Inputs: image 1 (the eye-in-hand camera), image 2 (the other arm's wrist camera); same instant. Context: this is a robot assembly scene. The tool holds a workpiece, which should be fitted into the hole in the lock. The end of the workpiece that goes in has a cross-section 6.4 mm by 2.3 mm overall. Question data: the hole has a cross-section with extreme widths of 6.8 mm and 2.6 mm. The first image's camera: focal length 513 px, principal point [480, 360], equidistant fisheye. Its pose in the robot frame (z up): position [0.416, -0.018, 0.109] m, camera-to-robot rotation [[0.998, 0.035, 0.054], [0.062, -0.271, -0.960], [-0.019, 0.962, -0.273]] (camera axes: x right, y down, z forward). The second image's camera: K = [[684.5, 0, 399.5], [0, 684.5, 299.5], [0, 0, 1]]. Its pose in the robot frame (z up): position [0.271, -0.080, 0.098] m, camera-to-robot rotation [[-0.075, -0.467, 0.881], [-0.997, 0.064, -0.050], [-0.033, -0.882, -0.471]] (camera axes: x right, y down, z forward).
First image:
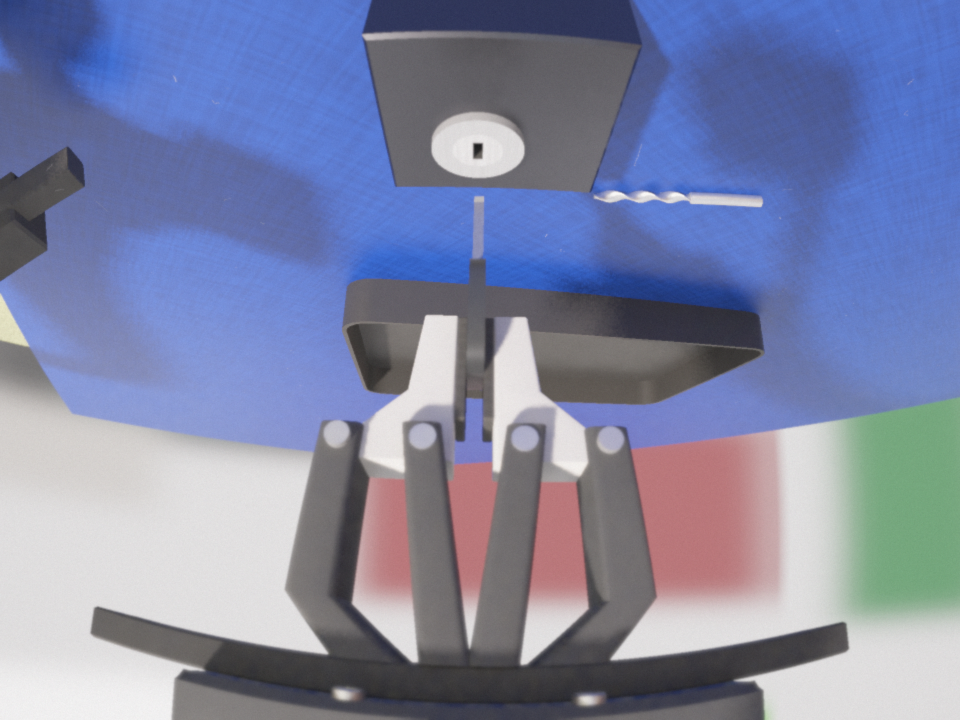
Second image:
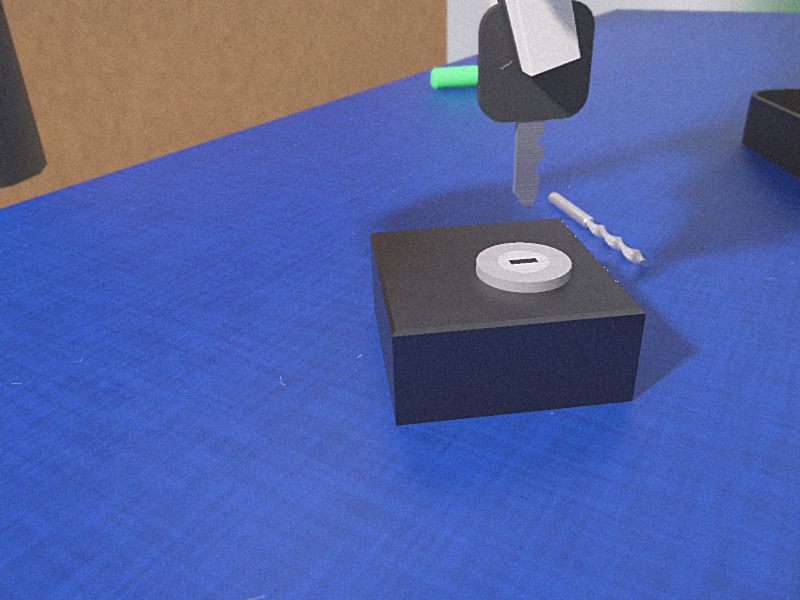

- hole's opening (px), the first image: [477, 151]
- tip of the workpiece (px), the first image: [479, 198]
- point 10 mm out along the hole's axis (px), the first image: [477, 183]
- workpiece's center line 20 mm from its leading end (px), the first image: [477, 275]
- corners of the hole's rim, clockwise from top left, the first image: [472, 142], [483, 142], [483, 159], [472, 159]
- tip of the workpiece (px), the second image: [526, 204]
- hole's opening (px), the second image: [523, 261]
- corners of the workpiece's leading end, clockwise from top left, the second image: [521, 202], [529, 202], [532, 205], [523, 206]
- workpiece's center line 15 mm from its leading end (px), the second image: [530, 140]
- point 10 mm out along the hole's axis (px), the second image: [525, 222]
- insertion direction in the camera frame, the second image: [0.03, 0.88, 0.47]
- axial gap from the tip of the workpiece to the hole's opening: 0.0145 m
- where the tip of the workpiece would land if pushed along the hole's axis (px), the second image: [523, 260]
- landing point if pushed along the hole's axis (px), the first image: [480, 151]
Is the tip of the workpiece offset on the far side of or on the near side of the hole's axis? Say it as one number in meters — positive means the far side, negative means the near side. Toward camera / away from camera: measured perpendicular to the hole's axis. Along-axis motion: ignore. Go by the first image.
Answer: +0.0002
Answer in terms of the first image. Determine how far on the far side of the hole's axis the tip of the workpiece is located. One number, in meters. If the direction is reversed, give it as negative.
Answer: +0.0002
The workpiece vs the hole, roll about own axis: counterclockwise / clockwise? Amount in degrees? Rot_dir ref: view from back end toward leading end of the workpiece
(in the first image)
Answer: 0°
